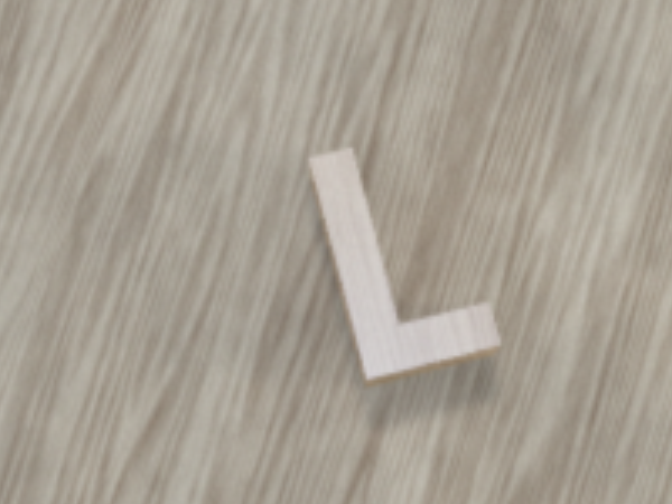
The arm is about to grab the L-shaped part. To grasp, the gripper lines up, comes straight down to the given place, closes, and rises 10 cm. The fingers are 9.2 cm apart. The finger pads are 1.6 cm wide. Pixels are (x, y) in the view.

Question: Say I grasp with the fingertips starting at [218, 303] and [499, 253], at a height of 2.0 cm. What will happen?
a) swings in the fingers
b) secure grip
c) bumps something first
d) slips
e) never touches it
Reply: b
